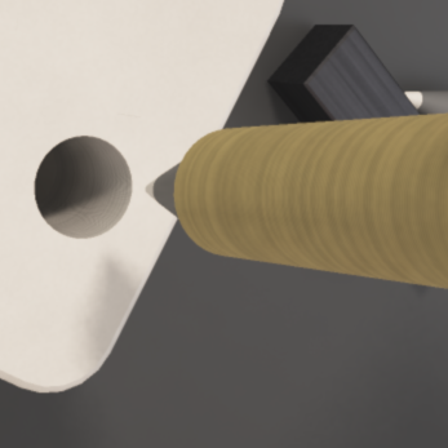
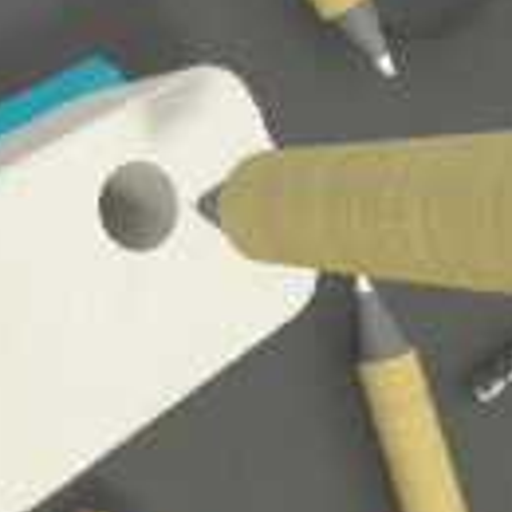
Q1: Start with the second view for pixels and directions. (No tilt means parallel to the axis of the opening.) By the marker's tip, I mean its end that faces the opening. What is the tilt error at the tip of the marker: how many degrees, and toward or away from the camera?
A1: 5° away from the camera
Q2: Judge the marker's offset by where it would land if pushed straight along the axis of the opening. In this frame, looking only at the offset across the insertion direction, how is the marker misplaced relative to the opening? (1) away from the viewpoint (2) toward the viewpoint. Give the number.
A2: 2
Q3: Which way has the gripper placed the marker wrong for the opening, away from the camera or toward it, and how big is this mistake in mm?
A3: Toward the camera, 3 mm.
